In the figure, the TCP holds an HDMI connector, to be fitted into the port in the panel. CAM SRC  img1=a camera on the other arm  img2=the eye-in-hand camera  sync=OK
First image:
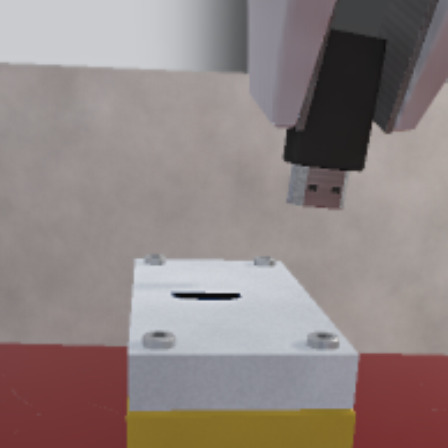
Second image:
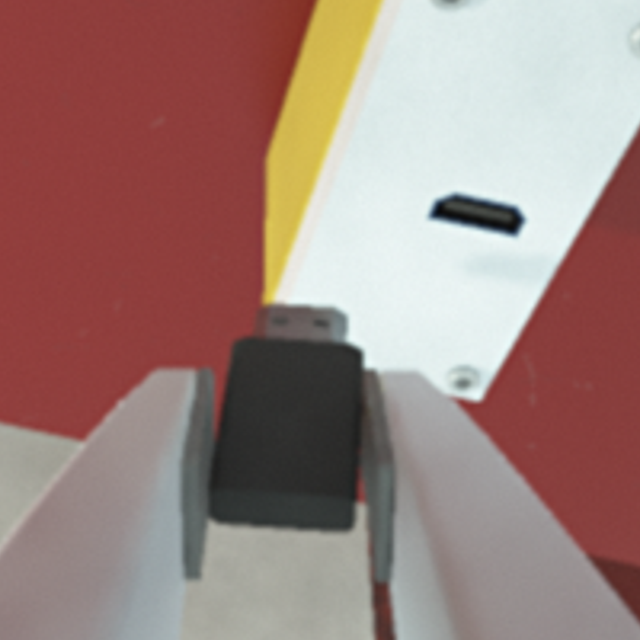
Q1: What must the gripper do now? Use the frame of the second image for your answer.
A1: Swing the HDMI connector's tail end 4.6 degrees to the right and 2.1 degrees away from the viewer, pivoting on its tip. Twist it 15.2 degrees clockwise, as seen from its tail end. Shift the HDMI connector 28.9 mm to the right. Then slide it straight in.
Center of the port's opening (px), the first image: [206, 296]
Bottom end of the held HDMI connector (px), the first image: [316, 206]
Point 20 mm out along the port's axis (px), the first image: [208, 206]
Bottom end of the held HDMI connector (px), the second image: [302, 314]
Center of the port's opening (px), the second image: [479, 213]
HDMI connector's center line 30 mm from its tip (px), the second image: [285, 470]
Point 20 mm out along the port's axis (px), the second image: [496, 299]
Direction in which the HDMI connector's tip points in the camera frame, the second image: [0.08, -0.64, 0.76]
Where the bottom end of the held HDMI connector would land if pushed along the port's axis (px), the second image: [301, 231]
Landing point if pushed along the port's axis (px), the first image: [310, 286]
